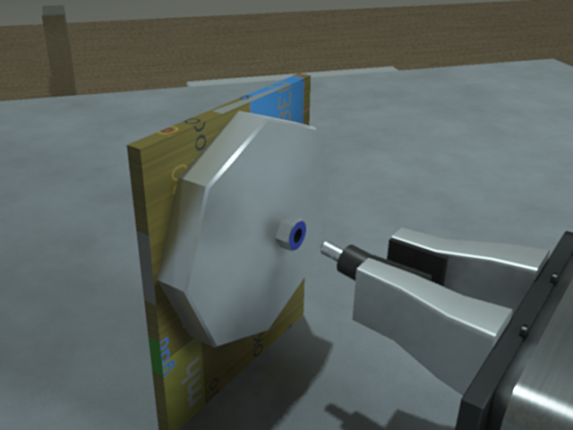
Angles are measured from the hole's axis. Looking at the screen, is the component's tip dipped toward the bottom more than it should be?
No

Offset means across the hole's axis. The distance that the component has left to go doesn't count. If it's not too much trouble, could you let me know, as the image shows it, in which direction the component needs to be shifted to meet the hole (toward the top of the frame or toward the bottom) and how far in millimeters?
Toward the top of the frame, 0.6 mm

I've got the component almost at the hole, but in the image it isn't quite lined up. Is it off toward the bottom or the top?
bottom

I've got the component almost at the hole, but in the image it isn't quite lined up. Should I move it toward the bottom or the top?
top
